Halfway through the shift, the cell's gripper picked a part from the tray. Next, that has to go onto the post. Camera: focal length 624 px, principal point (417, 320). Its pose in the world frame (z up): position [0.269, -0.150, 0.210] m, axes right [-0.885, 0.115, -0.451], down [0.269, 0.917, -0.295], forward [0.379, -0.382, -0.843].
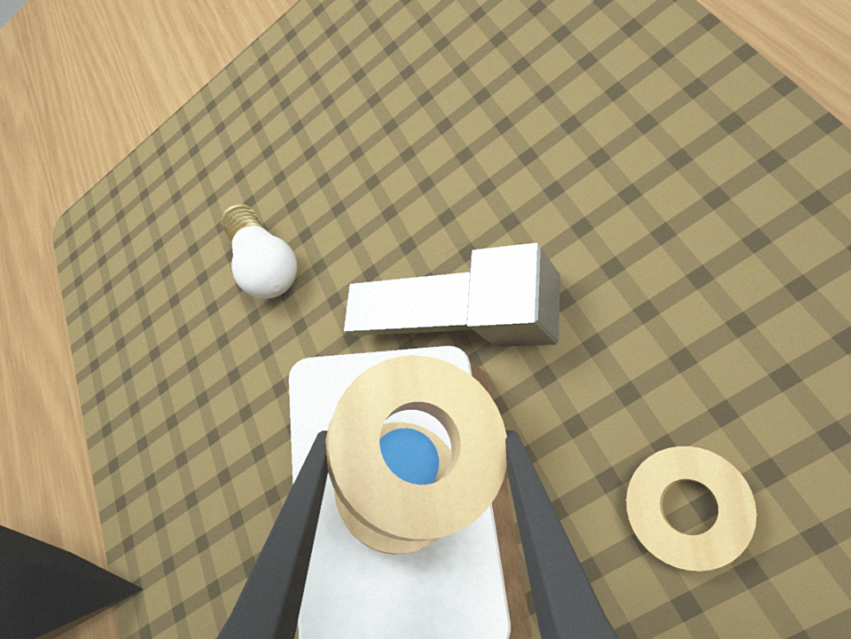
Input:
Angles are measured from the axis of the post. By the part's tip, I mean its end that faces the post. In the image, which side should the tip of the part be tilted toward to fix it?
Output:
Right
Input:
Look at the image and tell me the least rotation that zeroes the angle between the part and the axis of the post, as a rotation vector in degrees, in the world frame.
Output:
[1, 8, 1]
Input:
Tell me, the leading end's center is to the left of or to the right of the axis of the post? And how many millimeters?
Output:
right, 0.8 mm
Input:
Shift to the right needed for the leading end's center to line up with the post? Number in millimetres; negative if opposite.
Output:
-0.8
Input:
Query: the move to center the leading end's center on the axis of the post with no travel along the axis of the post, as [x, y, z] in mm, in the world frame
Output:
[0.7, -0.2, 0.4]
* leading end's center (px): (413, 448)
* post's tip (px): (405, 461)
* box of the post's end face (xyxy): [370, 427, 439, 497]
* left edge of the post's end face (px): (370, 461)
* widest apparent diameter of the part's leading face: 177 px
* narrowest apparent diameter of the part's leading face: 168 px
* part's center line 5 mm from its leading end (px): (418, 443)
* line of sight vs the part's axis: 16.2°
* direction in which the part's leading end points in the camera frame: [-0.22, 0.37, 0.90]
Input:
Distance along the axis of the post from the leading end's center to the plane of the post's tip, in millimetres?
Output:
Hard to tell when looking along the axis: about 3 to 18 mm. A side view would settle it.
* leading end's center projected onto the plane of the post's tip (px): (408, 462)
